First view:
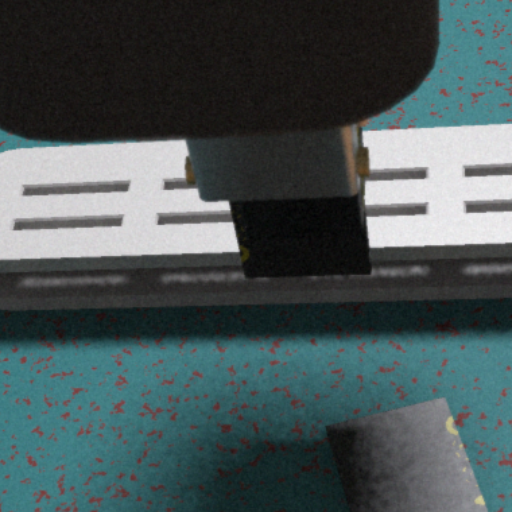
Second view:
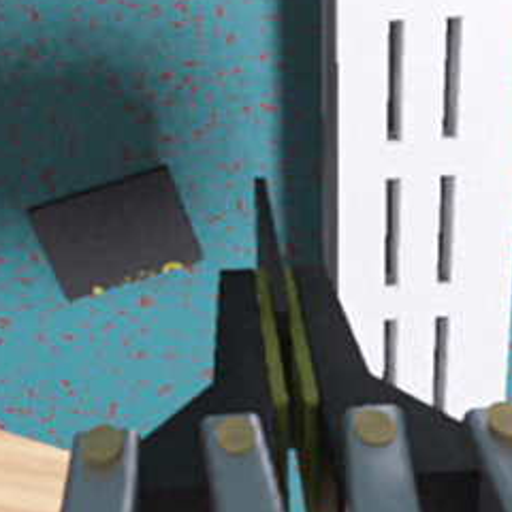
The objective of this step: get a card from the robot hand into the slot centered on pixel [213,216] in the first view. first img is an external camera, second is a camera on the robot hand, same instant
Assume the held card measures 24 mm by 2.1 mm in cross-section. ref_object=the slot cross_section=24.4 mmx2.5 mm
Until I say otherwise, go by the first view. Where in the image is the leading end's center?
[308, 272]
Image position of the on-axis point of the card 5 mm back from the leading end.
[305, 255]
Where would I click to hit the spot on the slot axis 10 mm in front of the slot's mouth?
[205, 183]
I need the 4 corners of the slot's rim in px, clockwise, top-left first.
[158, 214], [270, 210], [269, 218], [156, 223]
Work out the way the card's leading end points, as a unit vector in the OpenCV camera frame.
[0.16, 0.64, 0.75]
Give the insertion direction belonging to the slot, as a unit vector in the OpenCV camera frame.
[0.16, 0.64, 0.75]
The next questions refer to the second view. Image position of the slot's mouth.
[394, 82]
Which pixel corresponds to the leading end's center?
[261, 235]
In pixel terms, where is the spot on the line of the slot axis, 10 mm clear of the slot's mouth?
[410, 109]
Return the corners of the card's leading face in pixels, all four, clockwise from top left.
[253, 176], [265, 175], [268, 292], [257, 292]
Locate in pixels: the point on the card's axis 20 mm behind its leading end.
[274, 318]
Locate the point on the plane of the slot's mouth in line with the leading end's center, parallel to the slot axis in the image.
[255, 199]
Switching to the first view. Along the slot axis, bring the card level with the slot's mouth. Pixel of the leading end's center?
[313, 309]
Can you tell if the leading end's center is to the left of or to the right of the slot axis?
right
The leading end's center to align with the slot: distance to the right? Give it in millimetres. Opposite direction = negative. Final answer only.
-16.4
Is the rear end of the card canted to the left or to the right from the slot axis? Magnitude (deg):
0°
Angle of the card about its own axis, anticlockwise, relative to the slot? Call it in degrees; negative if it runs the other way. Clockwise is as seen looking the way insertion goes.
0
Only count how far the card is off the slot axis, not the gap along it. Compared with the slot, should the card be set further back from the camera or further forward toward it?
Further back
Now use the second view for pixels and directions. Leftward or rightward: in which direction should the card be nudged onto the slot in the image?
Rightward
